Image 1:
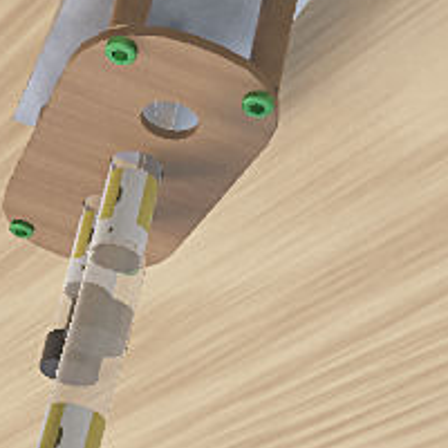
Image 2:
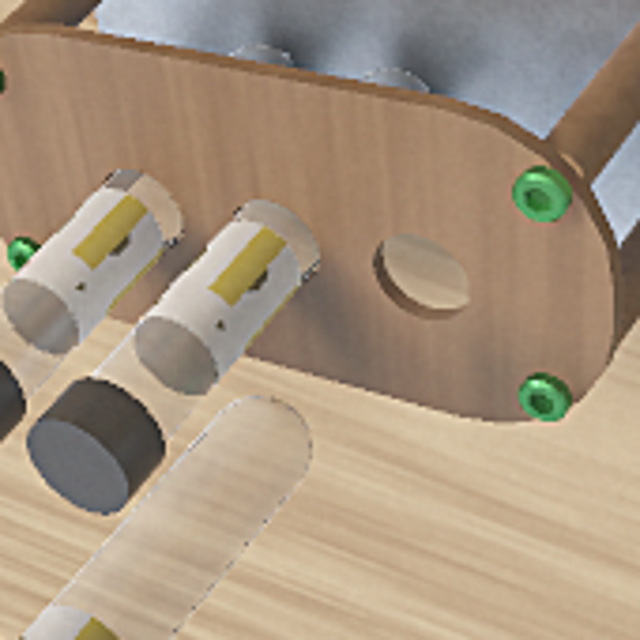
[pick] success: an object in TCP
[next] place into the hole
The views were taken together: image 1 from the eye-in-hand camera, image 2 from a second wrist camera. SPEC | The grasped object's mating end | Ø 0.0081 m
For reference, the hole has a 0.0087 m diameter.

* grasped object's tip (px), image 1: (123, 242)
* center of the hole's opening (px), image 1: (169, 120)
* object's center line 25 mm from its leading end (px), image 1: (79, 403)
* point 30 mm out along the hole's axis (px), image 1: (127, 302)
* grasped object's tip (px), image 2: (285, 417)
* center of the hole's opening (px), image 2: (420, 277)
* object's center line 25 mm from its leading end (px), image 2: (102, 632)
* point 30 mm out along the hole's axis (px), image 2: (231, 513)
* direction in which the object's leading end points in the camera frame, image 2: [0.59, -0.64, 0.49]
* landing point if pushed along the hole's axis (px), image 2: (419, 254)
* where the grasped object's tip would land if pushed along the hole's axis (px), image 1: (153, 115)
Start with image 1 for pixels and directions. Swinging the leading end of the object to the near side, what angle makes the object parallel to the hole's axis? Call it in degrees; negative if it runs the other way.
0
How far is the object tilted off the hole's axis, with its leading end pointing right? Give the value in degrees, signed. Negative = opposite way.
2
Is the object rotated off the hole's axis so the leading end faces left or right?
right
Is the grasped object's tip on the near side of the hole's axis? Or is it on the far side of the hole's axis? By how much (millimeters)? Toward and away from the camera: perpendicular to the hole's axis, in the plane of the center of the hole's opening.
near side, 0.6 mm
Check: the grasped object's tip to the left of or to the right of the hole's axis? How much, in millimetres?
left, 2.4 mm
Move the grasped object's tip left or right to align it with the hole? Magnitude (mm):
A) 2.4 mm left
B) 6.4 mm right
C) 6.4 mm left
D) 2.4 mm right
D
